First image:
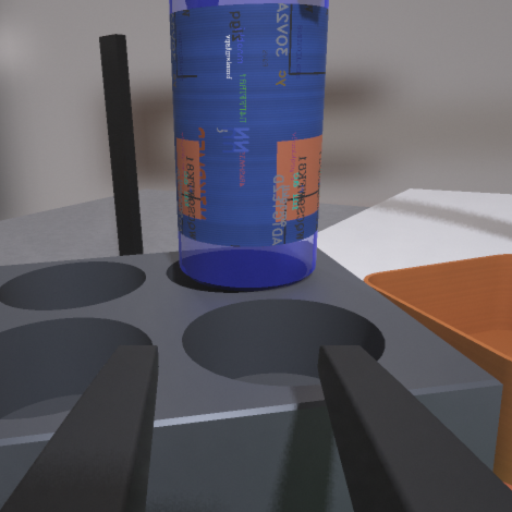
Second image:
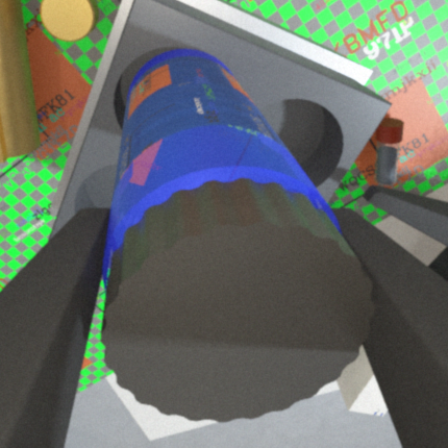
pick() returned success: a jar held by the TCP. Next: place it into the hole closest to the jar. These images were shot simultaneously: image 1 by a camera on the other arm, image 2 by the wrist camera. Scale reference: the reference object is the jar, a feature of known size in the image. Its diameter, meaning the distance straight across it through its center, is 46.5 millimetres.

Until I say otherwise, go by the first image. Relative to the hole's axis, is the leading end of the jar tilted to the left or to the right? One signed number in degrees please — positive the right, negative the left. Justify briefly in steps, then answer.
Leading end at [246, 267]
50 mm back along its center line: [247, 117]
If it were straight, that would be at [242, 117]
The difference has a component of 4.5 px to the right
At about 3.17 px/mm, that's 4.5 / 3.17 = 1.4 mm
Its rear end leans asin(1.4 / 50) = 2° that way, so its leading end points to the left
Answer: -2
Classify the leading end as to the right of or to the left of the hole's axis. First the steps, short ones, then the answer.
Leading end at [246, 267], hole at [236, 268]
Gap along the axis ≈ 1.4 mm
Pushed straight in, it lands at [246, 270]
Its miss has a component of 10.8 px to the right
Scale that way ≈ 2.88 px/mm
Offset = 10.8 / 2.88 = 3.8 mm
Answer: right
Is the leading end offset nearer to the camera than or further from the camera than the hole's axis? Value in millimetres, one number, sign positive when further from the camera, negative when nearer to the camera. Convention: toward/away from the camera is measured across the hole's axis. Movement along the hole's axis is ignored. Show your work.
The first image: leading end at [246, 267], hole at [236, 268]
The second image: leading end at [183, 103], hole at [172, 105]
Let g be the gap along the axis, d the offset away from the first image's camera, and s the offset to the right in the first image
s ≈ 3.7 mm
In the first image it looks 0.4 mm out along the axis: 0.95 g + 0.3 d = 0.4
In the second image it looks 4.7 mm across the axis (right is positive): -0.83 d + 0.55 s = 4.7
Solving: g = 1.4 mm, d = -3.2 mm
Answer: -3.2
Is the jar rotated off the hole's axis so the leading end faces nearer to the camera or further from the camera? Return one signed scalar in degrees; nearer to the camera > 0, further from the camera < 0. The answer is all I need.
-3
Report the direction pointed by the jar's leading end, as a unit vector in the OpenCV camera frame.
[0.02, 0.95, 0.32]
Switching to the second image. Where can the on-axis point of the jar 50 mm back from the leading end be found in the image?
[197, 158]
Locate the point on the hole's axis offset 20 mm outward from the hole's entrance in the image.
[172, 123]
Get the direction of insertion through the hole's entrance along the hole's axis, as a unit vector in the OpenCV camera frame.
[-0.03, -0.40, 0.92]
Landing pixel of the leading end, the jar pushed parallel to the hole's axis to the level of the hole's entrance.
[183, 102]
